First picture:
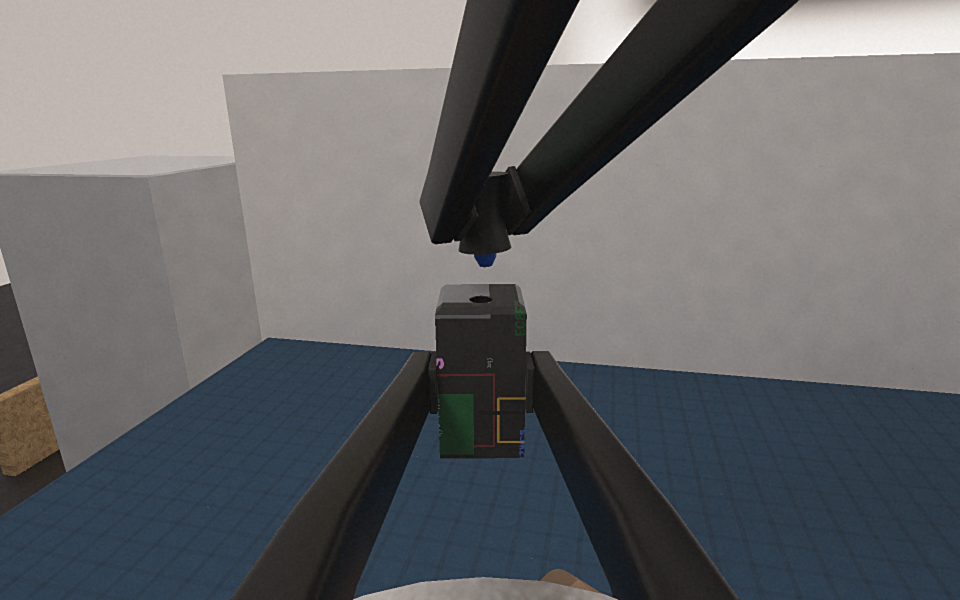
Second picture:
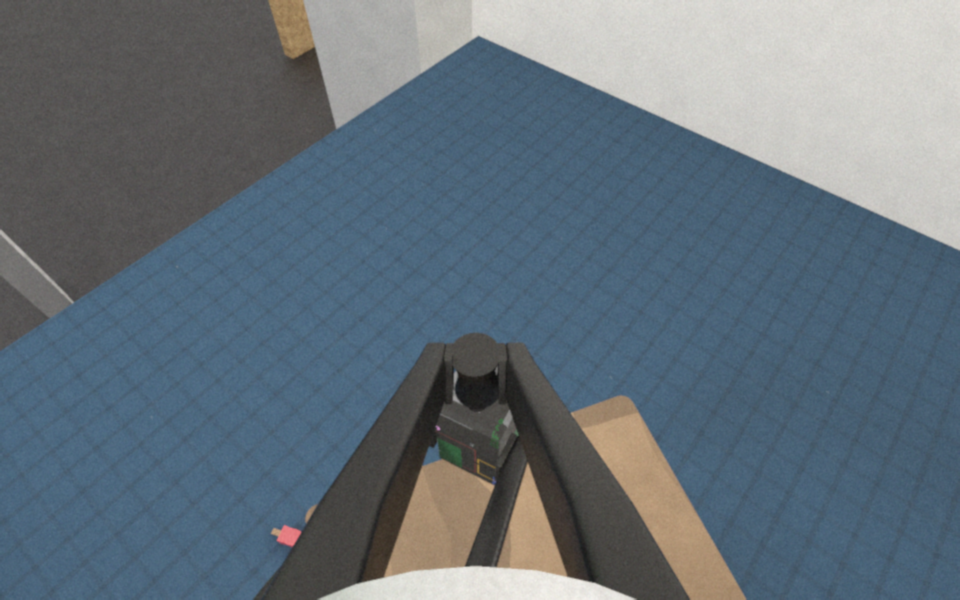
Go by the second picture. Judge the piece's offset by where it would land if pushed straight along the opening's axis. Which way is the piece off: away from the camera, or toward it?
toward
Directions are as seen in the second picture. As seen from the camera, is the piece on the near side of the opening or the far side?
near
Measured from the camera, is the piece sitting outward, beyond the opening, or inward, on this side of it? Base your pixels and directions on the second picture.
Inward
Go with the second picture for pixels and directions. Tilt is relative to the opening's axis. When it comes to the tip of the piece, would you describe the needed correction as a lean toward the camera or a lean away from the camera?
Away
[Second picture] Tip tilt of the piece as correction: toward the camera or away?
As correction, the tip should be tilted 1.7° away from the camera.
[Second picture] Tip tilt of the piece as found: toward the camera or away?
As found, the tip is tilted 1.7° toward the camera.
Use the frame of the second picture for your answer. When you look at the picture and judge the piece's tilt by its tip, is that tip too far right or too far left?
The tip is too far right.
